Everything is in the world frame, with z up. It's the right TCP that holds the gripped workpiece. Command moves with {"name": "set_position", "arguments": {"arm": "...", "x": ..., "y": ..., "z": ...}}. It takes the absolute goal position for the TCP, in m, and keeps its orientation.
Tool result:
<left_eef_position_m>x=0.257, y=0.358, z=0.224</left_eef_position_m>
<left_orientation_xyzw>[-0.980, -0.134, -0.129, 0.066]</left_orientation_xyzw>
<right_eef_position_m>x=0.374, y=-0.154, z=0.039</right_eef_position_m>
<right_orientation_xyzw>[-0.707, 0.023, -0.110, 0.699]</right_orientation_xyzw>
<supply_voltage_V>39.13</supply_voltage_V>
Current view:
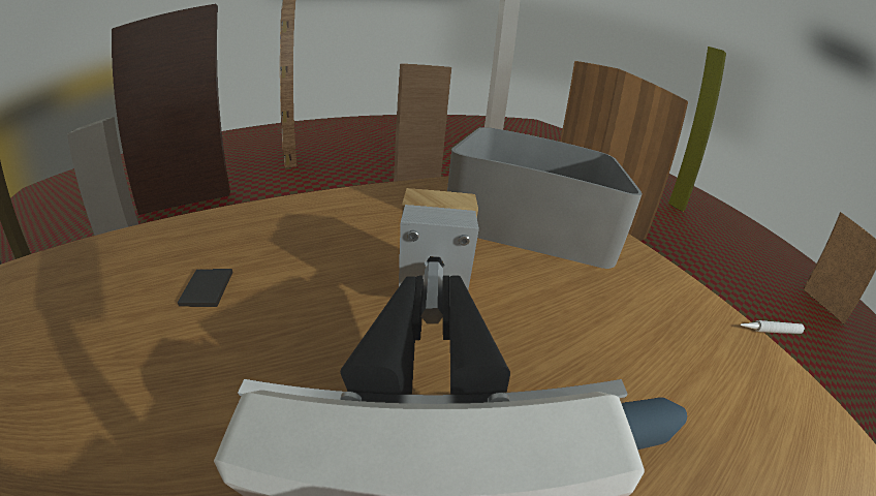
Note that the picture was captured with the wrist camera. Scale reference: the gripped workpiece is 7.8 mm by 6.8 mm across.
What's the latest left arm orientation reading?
[-0.980, -0.134, -0.129, 0.066]
